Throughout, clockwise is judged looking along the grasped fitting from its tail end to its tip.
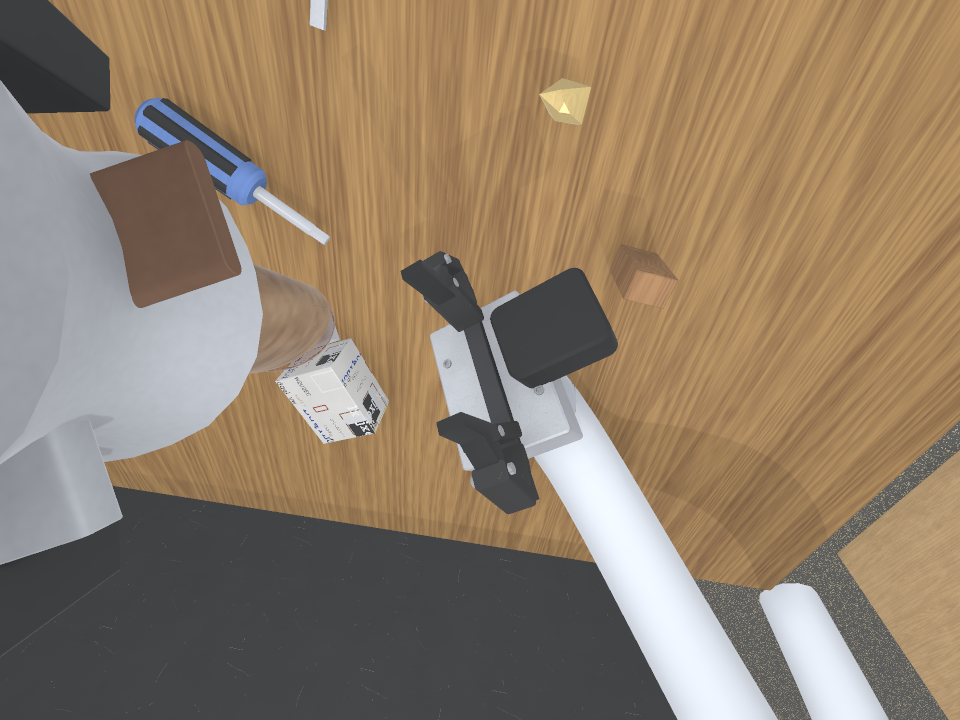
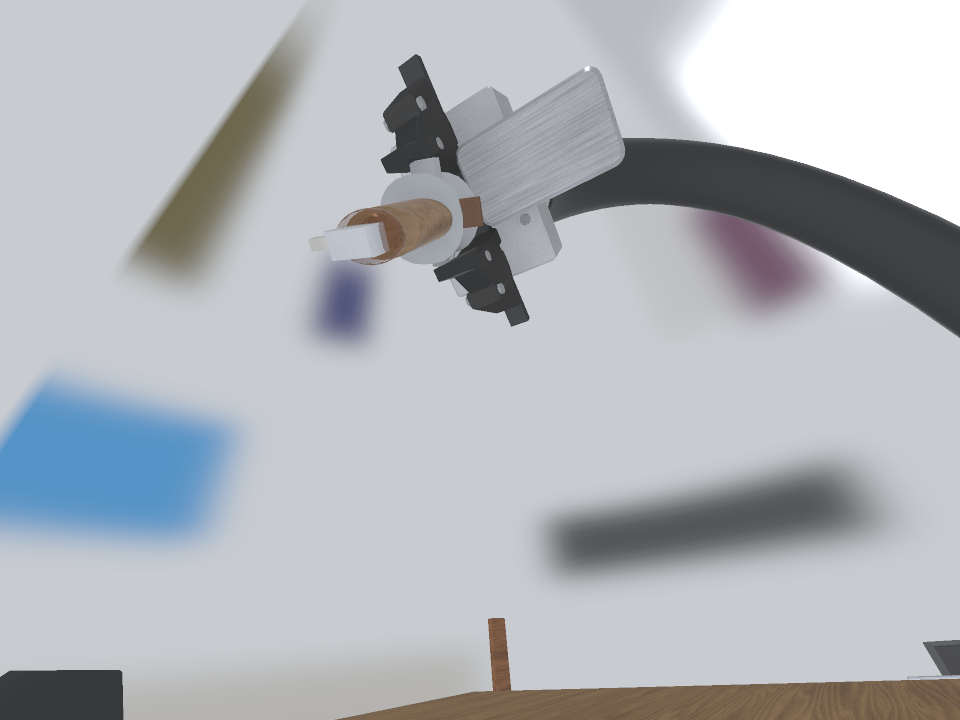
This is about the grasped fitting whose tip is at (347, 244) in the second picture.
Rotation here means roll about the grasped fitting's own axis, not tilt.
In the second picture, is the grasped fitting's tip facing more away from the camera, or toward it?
Toward

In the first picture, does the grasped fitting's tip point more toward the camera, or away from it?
Away

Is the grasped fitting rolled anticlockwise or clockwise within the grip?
Anticlockwise

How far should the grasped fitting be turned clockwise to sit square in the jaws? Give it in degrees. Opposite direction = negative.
+17.3
